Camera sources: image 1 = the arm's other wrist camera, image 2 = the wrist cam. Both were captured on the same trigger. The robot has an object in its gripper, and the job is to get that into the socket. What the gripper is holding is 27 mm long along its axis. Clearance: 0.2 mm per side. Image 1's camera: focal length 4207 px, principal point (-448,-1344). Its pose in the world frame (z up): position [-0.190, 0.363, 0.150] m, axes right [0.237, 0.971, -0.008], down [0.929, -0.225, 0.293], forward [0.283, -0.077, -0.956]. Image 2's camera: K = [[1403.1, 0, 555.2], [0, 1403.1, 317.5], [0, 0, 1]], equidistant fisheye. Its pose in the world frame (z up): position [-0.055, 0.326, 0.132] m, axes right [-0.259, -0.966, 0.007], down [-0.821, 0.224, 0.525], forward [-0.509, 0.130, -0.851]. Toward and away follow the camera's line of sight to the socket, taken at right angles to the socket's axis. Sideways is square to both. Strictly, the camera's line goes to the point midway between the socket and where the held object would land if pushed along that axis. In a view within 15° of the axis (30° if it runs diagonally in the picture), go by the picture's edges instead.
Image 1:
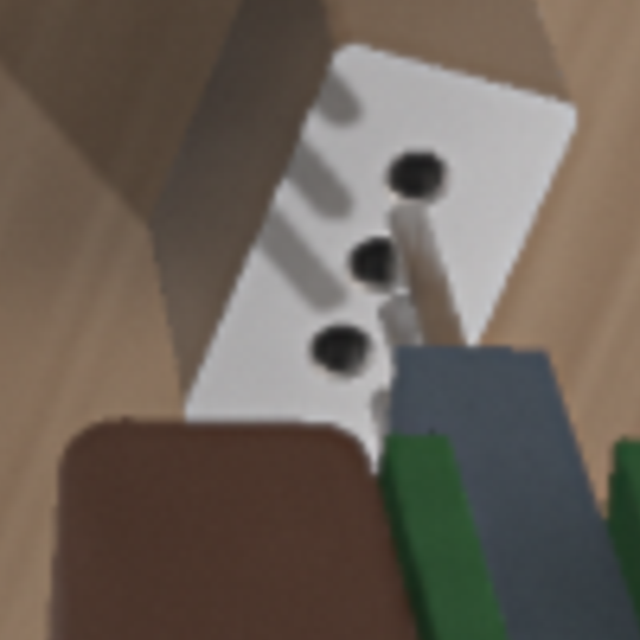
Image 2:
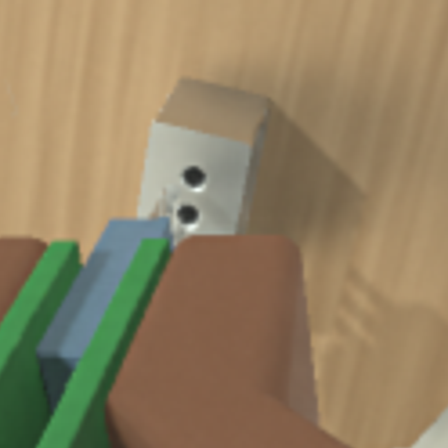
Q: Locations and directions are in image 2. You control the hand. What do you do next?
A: Twist the object 16.1 deg clockwise, as seen from its tail end. Then push it straight in.
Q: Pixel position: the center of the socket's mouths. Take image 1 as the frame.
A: (378,266)
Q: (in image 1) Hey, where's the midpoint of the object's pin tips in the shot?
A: (398,312)
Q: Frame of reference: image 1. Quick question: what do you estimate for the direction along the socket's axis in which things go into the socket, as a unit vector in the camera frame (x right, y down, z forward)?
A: [0.01, -0.29, 0.96]
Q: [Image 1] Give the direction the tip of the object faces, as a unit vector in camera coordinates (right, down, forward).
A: [0.00, -0.30, 0.96]
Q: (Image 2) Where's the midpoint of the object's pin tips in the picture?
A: (178,231)
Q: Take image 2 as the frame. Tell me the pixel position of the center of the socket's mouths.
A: (187,216)
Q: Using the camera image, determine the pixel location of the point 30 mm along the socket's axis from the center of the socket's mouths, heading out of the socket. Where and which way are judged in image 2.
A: (86,440)
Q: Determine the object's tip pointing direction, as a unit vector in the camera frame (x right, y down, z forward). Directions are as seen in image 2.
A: [0.00, -0.52, 0.85]
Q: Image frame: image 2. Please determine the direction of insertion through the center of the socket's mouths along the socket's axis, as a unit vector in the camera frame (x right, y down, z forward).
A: [-0.01, -0.53, 0.85]
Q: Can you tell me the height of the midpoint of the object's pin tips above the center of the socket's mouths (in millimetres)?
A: 2 mm
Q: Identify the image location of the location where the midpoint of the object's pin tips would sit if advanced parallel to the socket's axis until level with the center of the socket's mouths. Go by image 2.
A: (184,217)
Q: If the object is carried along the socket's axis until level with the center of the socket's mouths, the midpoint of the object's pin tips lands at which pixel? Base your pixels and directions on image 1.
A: (385,263)
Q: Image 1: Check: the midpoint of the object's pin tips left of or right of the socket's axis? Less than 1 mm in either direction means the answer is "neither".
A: neither
